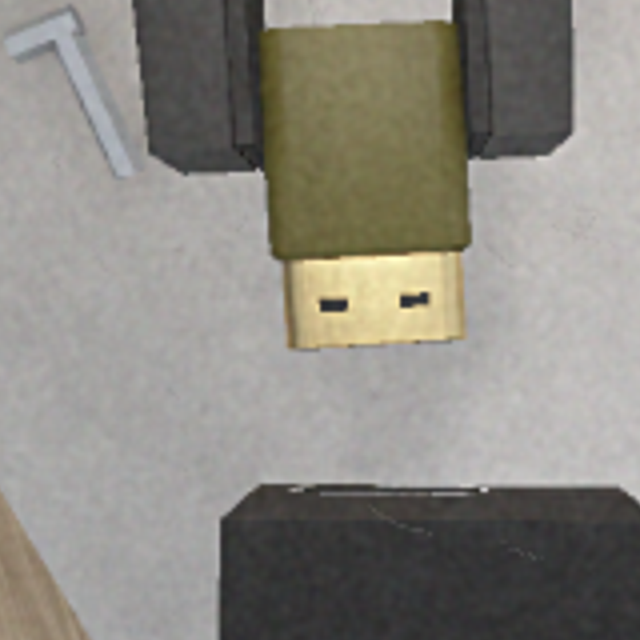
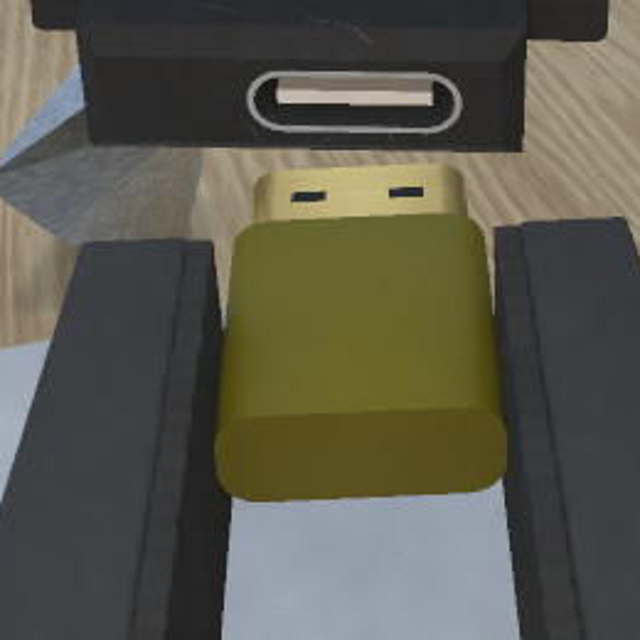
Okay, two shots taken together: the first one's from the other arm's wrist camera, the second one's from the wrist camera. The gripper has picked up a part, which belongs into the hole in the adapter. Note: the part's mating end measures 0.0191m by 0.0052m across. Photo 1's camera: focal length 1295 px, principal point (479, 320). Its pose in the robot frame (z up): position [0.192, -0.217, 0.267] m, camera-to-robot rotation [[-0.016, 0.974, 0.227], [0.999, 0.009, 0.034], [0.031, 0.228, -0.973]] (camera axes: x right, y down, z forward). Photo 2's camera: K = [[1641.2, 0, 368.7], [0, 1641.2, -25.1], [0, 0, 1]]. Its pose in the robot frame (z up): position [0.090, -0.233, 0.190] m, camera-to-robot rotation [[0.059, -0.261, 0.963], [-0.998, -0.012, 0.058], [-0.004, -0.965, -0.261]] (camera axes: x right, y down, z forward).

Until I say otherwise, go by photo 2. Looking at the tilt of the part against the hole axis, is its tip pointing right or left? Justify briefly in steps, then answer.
Tip at (358, 189)
30 mm back along its center line: (361, 425)
If it were straight, that would be at (333, 438)
The difference has a component of 25.8 px right
At about 13.61 px/mm, that's 25.8 / 13.61 = 1.9 mm
Its tail end leans asin(1.9 / 30) = 4° that way, so its tip points left
=> left

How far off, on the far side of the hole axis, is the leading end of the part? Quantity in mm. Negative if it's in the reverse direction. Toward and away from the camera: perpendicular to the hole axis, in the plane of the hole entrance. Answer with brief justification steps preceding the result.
Photo 2: tip at (358, 189), hole at (354, 102)
Photo 1: tip at (377, 344), hole at (389, 489)
Let g be the gap along the axis, d the offset away from photo 2's camera, and s the offset to the right in photo 2
s ≈ 1.3 mm
In photo 2 it looks 7.7 mm out along the axis: 0.57 g + 0.82 d - 0.01 s = 7.7
In photo 1 it looks 15.2 mm out along the axis: 0.99 g + 0.1 d + 0.01 s = 15.2
Solving: g = 15.5 mm, d = -1.4 mm
=> -1.4

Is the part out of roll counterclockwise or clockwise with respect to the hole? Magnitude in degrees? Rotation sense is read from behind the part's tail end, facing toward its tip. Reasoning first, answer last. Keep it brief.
Across its tip, its midline runs from (253, 194) to (463, 184)
Matched to the hole, that would run from (253, 191) to (463, 187)
So it's rolled about 2° counterclockwise
=> 2 degrees counterclockwise

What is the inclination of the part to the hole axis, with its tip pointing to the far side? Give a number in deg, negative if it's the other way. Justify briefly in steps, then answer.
If it were straight, the part would be seen about 38° from end-on
It's seen about 35° from end-on
Its tail end leans 38 - 35 = 3° to the near side, so its tip points to the far side
=> 3
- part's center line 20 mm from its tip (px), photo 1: (366, 155)
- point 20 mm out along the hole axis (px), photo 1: (391, 301)
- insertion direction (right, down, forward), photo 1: [-0.01, 1.00, -0.03]
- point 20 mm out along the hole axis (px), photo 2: (339, 231)
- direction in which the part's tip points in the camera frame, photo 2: [-0.01, -0.46, 0.89]
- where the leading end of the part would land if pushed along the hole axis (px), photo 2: (368, 92)
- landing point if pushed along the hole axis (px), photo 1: (375, 490)
